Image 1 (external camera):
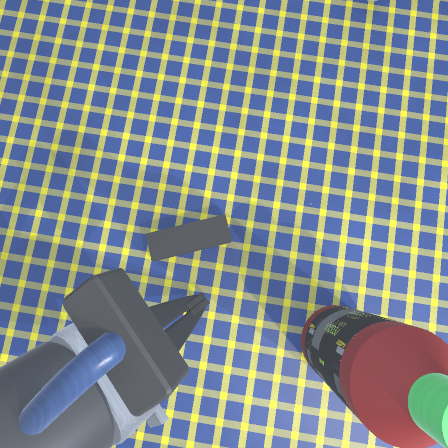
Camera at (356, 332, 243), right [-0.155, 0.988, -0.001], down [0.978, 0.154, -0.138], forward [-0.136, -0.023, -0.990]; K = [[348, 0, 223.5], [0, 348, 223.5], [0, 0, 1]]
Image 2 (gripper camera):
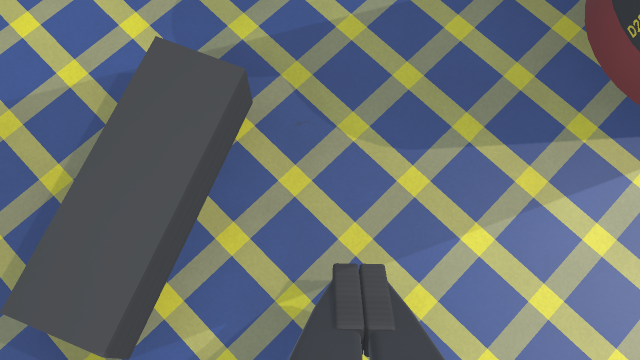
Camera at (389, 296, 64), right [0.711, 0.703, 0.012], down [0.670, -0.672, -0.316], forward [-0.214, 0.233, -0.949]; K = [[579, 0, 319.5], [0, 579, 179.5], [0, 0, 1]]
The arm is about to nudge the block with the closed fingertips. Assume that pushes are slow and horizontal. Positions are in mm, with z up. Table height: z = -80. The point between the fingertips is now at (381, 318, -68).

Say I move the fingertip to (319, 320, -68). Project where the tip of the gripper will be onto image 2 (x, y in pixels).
(181, 96)

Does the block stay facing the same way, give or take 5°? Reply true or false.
false

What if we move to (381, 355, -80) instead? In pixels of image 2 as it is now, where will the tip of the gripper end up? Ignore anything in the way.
(452, 183)
